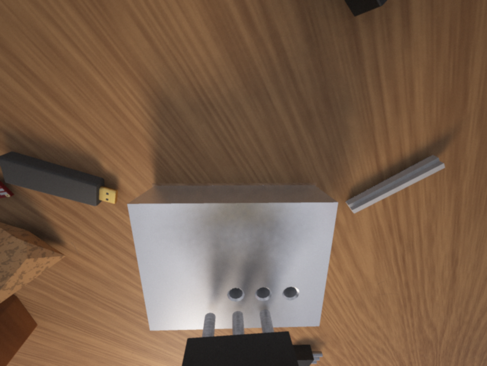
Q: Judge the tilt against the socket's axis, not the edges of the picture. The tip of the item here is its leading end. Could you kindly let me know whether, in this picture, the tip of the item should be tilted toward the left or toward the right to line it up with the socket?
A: The tip should be tilted toward the right.

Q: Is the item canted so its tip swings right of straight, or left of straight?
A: Left

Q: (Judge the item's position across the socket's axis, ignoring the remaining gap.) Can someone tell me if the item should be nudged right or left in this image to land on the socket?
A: It should be nudged right.

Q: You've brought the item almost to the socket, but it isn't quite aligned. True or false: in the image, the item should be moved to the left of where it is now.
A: False

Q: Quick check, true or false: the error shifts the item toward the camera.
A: False

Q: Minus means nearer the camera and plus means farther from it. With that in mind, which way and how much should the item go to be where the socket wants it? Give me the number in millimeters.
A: -8.8 mm

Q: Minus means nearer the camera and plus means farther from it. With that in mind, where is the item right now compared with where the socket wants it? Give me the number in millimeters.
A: +8.8 mm
